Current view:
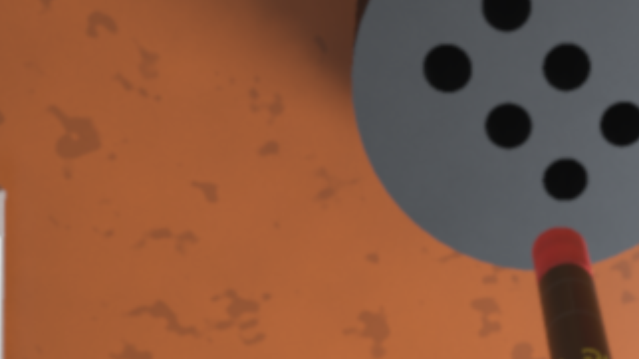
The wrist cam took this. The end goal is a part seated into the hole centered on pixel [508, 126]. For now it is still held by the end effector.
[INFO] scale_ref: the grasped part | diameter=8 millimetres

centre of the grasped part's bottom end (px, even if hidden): [558, 247]
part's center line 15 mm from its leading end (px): [569, 304]
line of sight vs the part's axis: 31°
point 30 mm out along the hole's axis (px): [521, 195]
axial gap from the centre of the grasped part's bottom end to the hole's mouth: 62.1 mm
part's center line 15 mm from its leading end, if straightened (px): [569, 298]
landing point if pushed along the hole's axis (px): [524, 91]
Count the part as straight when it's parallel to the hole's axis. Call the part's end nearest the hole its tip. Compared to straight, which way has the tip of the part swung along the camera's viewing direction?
Toward the camera
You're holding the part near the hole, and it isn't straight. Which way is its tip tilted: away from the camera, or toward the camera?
toward
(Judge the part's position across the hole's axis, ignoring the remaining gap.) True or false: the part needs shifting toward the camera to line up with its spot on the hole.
False
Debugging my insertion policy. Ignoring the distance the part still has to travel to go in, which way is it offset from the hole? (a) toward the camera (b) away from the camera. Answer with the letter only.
a
